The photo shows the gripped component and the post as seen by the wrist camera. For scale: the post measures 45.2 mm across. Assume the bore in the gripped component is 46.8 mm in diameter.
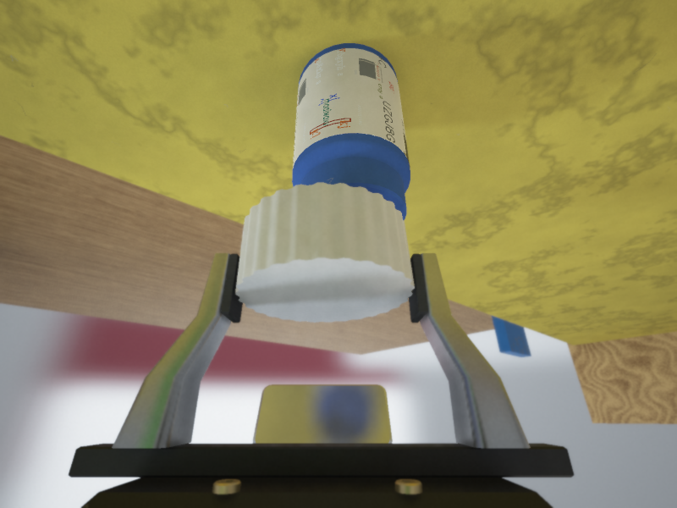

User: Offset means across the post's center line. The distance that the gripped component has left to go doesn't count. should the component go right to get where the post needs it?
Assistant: yes
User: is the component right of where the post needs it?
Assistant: no
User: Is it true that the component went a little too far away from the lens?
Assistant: No
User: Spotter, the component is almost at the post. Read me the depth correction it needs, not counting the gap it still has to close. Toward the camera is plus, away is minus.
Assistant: -22.9 mm
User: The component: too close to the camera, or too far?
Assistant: Too close
